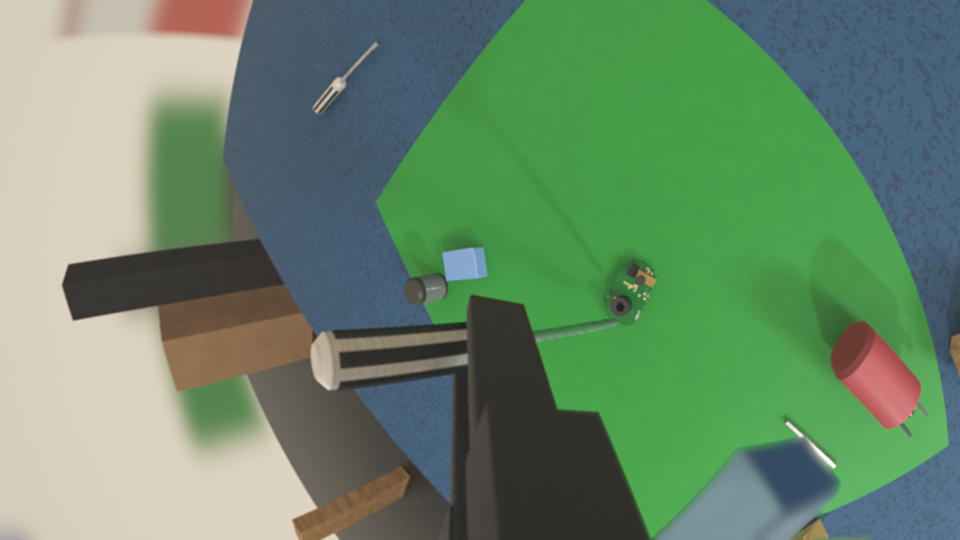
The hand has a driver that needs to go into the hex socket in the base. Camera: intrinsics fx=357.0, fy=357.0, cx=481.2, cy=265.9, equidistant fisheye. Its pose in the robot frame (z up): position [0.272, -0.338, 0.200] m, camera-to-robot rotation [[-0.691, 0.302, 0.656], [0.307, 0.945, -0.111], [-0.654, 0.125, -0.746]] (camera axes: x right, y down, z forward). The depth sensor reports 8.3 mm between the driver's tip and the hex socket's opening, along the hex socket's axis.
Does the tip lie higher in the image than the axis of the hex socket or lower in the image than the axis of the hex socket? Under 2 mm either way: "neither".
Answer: lower

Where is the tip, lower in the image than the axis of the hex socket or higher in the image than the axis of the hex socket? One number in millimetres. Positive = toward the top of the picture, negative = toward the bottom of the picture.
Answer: -6.0

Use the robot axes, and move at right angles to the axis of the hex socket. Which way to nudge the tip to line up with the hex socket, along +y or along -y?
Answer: -y

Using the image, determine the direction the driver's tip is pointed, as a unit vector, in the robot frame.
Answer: [-0.12, 0.19, -0.97]

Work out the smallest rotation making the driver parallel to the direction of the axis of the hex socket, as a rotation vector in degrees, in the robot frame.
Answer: [-11, -7, 0]

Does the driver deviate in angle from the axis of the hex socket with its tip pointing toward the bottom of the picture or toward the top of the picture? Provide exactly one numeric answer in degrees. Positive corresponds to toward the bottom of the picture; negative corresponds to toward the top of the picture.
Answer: 7

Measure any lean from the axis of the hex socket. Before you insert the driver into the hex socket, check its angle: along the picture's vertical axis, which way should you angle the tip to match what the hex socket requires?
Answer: Up

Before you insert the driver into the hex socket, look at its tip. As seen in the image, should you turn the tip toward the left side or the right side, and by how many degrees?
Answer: The left side, 11 degrees

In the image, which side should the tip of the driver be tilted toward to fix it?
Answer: Left

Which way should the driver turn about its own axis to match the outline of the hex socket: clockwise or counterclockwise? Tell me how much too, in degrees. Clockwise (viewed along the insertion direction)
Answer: Hard to tell from this view: probably between 14 degrees clockwise and 15 degrees counterclockwise. I'd look again from closer, or from another side.
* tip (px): (615, 321)
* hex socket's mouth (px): (619, 307)
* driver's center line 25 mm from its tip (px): (589, 326)
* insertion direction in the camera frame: [0.65, -0.12, 0.75]
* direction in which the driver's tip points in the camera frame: [0.78, 0.03, 0.62]
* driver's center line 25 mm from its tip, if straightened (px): (597, 335)
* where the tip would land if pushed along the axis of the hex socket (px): (620, 317)
